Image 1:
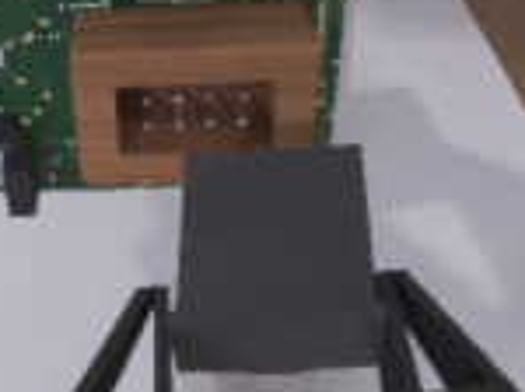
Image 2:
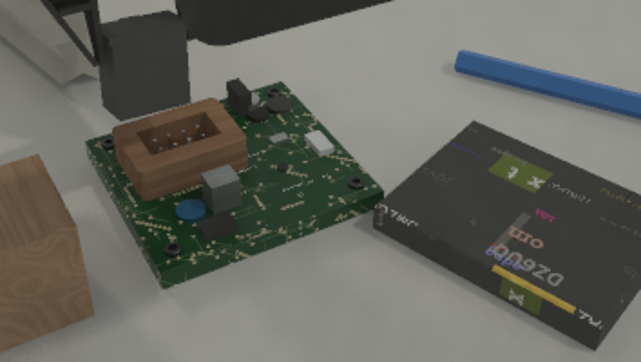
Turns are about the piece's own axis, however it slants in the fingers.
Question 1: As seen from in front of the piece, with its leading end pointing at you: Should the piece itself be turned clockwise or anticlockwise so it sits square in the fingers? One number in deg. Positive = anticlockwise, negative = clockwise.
6
